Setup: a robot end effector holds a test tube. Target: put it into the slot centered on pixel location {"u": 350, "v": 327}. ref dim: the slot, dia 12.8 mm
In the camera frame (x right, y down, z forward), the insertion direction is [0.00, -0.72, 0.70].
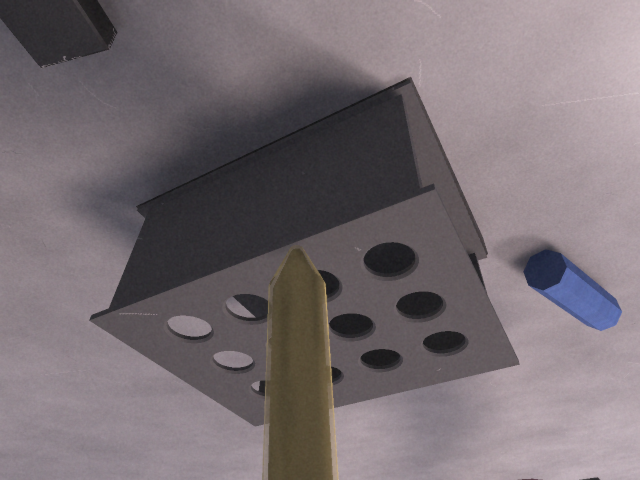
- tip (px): (296, 249)
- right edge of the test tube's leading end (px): (303, 249)
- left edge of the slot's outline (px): (328, 327)
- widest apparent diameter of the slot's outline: 44 px
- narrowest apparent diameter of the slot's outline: 25 px
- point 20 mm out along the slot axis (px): (352, 393)
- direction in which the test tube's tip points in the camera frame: [-0.07, -0.73, 0.68]

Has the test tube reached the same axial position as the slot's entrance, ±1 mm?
no
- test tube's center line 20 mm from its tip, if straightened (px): (290, 323)
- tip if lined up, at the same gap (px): (351, 338)
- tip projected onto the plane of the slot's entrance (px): (297, 238)

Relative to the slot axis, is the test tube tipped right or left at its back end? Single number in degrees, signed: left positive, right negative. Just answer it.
-3.8

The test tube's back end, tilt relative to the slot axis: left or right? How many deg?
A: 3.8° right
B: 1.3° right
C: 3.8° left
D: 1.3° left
A

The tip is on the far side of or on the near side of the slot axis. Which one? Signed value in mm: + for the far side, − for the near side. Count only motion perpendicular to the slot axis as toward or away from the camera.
-36.3

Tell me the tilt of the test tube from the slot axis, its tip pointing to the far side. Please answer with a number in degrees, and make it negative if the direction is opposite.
-1.4

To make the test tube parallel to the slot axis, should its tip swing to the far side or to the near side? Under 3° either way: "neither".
neither

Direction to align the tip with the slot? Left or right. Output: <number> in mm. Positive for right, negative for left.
14.0

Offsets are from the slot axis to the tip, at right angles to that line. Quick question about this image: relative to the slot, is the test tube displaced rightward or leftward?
It's displaced leftward.
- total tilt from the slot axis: 4.1°
